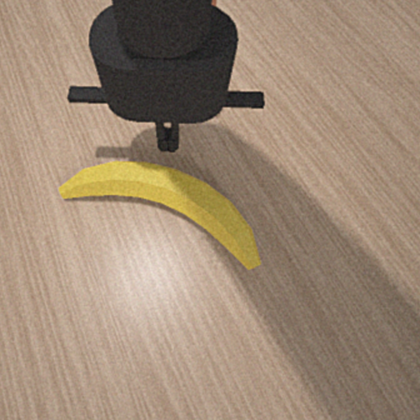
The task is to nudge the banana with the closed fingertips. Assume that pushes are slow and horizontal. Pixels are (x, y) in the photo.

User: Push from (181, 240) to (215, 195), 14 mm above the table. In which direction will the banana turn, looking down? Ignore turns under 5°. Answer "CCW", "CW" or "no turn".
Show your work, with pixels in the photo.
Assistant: In the photo, it goes mostly up.
The center of mass is at (165, 195).
The push's line passes right of the center of mass.
Pushing up, right of the center of mass, turns it counterclockwise.
Answer: CCW
